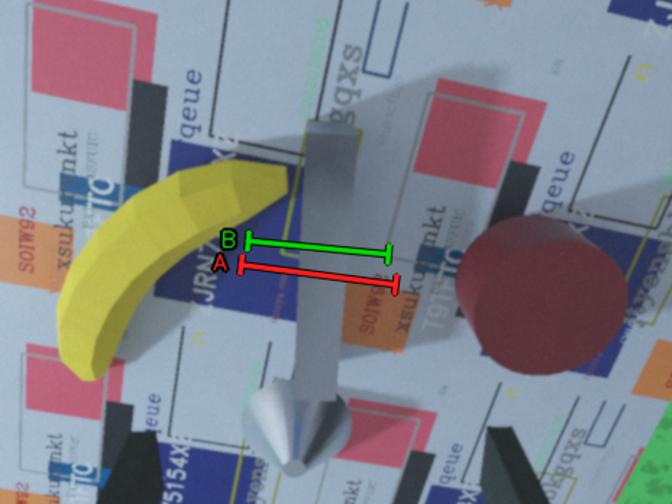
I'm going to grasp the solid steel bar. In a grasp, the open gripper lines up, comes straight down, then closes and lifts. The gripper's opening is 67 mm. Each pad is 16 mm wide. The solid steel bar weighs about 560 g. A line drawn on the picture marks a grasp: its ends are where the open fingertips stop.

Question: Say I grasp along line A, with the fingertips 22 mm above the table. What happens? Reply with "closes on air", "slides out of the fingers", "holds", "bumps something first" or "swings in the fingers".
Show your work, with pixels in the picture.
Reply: Open fingertips: (241, 264) and (395, 284)
Way in: clear.
The fingers overlap it by 9 mm from their tips.
Width at the pads: 20 mm
Once gripped, the pads press on it head-on.
Weight: about 560 g
Center of mass: (322, 265), 2 mm horizontally from the middle of where it's gripped
The pads can hold that.
Answer: holds
